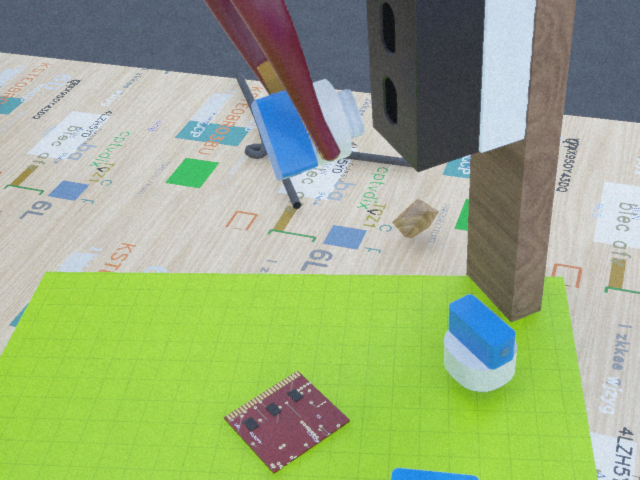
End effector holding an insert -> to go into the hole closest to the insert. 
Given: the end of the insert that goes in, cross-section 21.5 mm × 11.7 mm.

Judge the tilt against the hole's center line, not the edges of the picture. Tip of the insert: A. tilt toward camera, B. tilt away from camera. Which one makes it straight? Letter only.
B
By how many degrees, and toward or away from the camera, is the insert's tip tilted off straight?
3.1 degrees, toward the camera.
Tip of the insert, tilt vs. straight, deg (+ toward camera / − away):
3.1°
